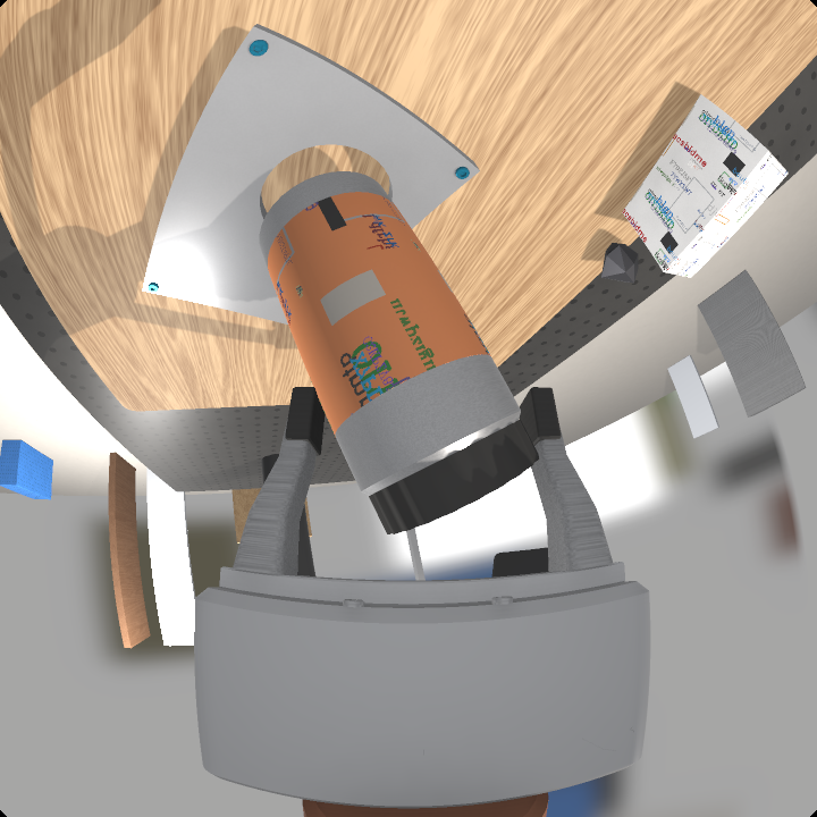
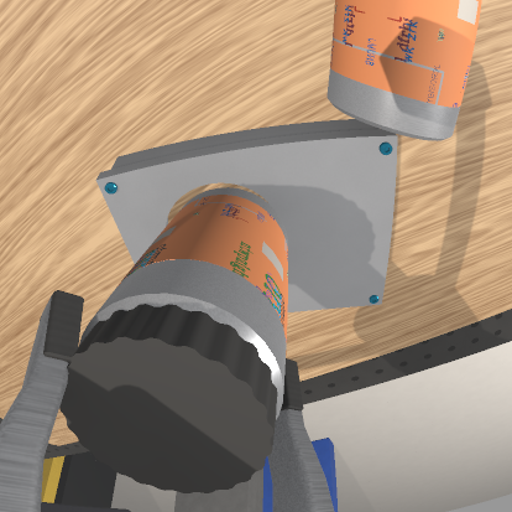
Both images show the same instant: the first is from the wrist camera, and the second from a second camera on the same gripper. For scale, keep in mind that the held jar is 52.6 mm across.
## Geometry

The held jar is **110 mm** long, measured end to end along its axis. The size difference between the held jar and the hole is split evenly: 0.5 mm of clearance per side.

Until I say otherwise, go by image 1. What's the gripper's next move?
Tilt the held jar's rear end 16° to the left and 6° toward the viewer, pivoting on its leading end. Move the held jar 1.4 mm to the right and 3.3 mm toward the viewer. Then guide it straight in.
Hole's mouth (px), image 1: [326, 202]
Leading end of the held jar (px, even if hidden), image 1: [324, 223]
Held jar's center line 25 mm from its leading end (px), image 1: [347, 267]
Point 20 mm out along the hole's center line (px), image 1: [328, 232]
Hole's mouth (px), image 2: [222, 232]
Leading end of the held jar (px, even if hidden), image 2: [229, 243]
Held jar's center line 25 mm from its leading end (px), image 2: [221, 265]
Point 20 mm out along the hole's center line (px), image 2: [222, 259]
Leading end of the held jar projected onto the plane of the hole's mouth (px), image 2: [229, 230]
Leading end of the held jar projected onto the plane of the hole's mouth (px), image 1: [323, 208]
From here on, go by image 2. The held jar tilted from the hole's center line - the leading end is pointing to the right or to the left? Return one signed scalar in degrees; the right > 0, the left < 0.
8
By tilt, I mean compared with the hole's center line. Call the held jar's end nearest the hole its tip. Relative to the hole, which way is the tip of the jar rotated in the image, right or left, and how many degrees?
Right, 8 degrees
